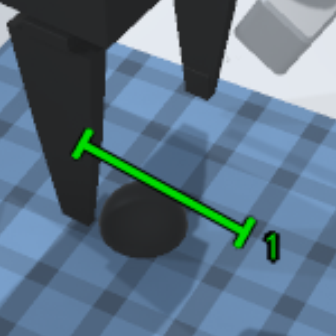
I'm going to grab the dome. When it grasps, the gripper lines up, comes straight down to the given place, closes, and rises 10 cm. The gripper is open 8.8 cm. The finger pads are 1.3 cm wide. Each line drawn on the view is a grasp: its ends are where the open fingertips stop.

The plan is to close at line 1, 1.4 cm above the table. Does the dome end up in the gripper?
No
